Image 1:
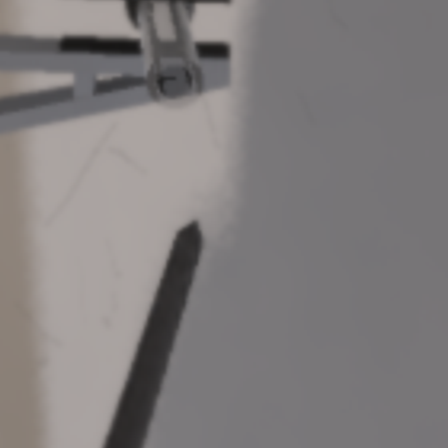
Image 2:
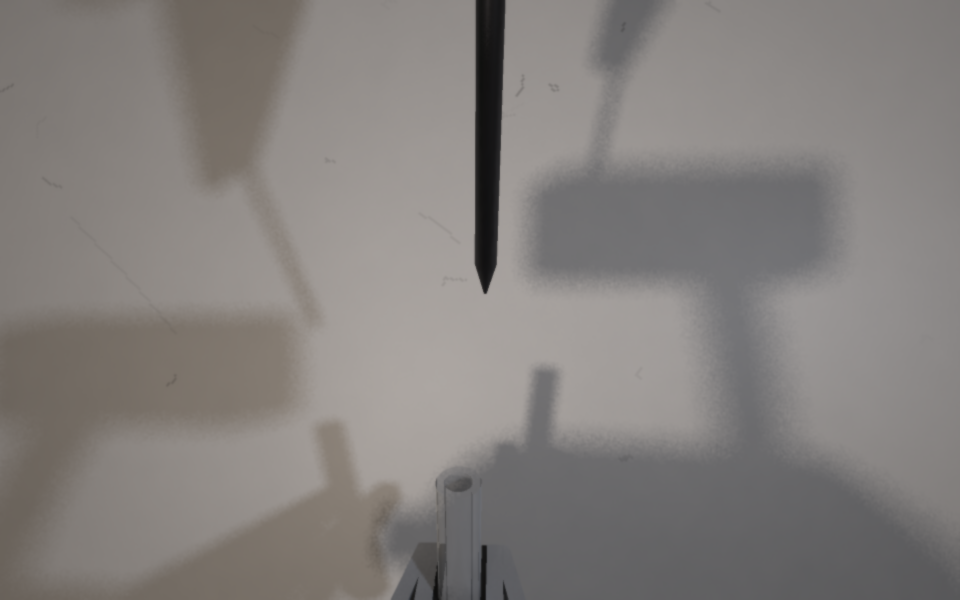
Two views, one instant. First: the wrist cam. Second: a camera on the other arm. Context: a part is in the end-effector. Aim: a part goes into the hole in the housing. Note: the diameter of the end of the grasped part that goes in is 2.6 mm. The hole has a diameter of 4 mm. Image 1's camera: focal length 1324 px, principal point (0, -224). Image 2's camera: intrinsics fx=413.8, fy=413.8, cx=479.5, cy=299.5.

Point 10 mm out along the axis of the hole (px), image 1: (181, 115)
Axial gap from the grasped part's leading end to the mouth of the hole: 28 mm
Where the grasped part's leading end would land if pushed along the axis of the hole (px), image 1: (175, 111)
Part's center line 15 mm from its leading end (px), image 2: (487, 166)
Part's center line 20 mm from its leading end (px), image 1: (159, 334)
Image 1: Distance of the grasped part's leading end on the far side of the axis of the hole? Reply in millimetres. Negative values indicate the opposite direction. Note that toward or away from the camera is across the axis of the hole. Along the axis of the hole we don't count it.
+3
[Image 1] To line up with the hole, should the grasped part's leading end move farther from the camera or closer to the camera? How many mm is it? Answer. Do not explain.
3 mm closer
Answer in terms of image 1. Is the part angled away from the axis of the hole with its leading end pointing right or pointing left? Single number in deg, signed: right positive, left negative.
+13
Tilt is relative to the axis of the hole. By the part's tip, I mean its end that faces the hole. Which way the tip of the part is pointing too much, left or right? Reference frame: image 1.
It points too much to the right.
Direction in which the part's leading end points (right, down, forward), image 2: [-0.01, 0.87, 0.49]
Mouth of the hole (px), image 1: (174, 81)
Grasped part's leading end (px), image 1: (195, 221)
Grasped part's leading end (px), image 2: (485, 293)
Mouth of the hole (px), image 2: (458, 481)
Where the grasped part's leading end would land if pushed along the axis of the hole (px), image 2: (483, 481)
